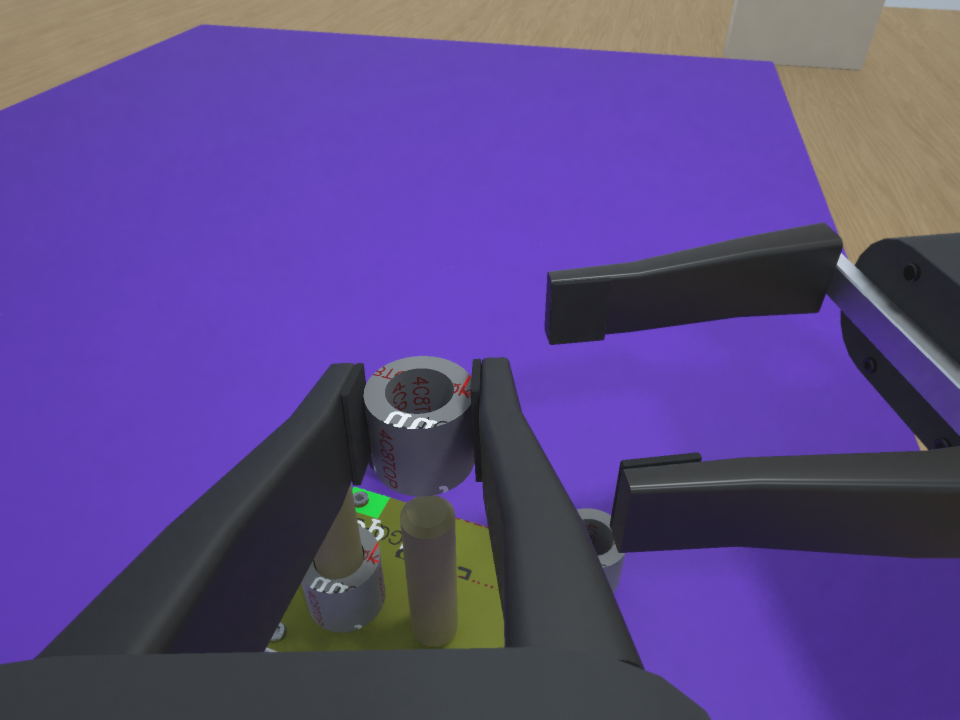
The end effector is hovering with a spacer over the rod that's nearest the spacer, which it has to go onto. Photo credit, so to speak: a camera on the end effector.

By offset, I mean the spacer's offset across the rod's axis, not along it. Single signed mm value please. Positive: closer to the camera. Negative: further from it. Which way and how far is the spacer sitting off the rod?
-1.3
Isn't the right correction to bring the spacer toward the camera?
Yes
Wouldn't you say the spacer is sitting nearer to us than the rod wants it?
No
